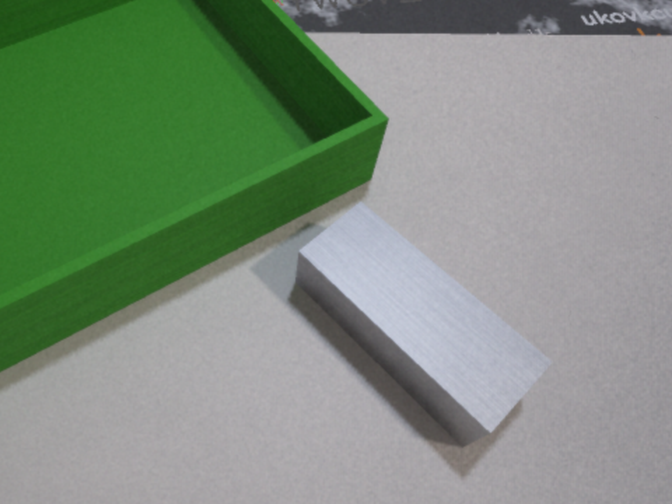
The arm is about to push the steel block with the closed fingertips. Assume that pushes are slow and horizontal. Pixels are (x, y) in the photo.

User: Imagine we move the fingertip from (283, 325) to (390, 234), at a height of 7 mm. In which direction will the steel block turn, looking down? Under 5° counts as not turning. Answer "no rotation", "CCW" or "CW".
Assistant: CW
